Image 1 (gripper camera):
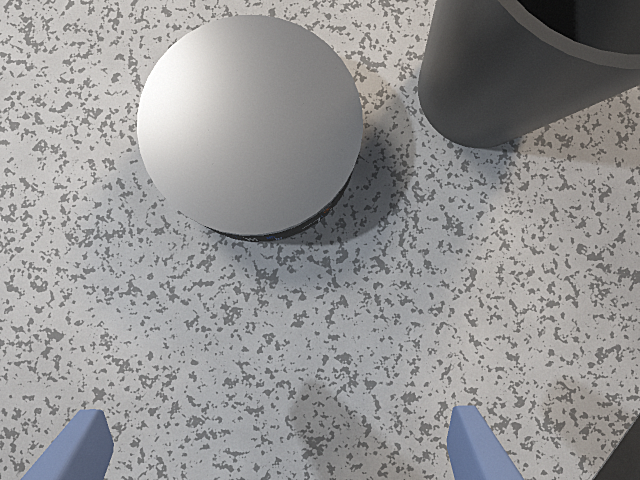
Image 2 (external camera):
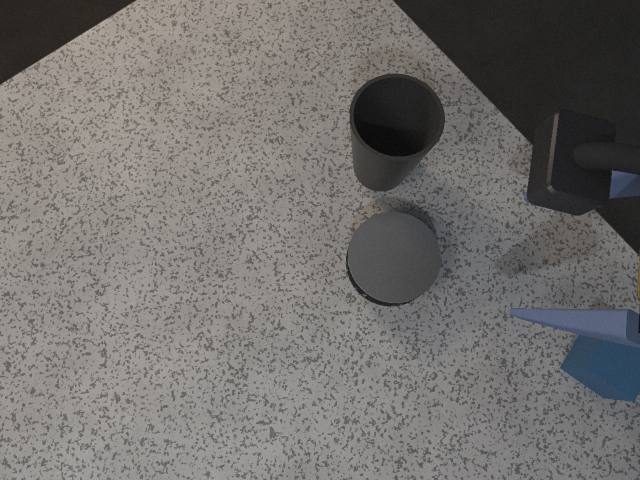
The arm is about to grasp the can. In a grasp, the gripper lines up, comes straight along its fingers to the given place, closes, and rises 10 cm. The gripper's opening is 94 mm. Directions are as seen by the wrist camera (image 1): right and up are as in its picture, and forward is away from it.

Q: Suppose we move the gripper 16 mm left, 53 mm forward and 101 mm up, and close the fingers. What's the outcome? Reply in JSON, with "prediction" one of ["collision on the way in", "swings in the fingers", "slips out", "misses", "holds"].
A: {"prediction": "holds"}
